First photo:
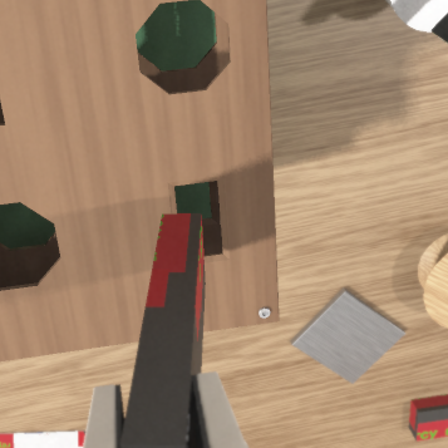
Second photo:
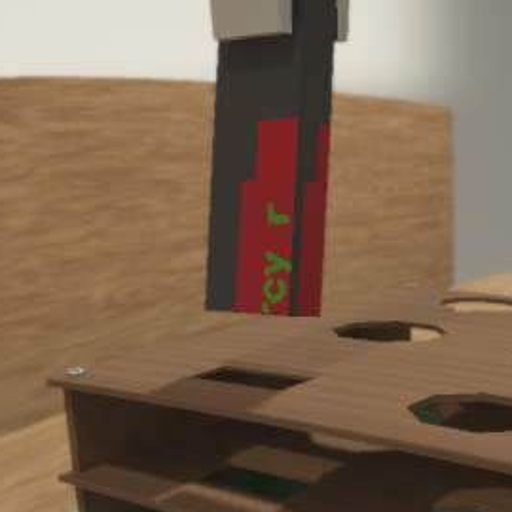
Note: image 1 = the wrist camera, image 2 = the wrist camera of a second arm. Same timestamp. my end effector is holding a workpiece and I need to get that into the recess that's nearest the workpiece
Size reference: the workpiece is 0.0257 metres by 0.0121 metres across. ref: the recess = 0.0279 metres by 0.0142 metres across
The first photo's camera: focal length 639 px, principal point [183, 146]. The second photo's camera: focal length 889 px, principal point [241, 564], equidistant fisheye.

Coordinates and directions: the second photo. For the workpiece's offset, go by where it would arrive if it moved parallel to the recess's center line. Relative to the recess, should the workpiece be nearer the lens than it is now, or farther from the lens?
Nearer
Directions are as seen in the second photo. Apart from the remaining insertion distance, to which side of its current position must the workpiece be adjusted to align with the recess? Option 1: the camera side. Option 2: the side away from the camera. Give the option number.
1
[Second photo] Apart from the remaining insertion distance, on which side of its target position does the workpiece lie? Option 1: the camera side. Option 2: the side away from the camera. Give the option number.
2
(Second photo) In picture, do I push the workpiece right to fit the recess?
No
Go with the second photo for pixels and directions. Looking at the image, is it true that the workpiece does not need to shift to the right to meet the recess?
Yes
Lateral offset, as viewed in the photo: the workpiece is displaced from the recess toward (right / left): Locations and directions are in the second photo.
Right
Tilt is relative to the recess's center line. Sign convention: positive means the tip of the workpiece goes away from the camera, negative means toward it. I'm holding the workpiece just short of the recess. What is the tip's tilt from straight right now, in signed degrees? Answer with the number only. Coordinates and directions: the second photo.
-8.1
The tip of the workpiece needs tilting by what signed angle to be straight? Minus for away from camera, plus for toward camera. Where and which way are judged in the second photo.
-8.1°
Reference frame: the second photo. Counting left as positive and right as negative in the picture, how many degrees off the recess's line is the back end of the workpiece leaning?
-5.6°
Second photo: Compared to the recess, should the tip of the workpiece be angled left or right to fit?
Right.
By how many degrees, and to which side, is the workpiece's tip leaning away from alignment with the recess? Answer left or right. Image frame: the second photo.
5.6 degrees, left
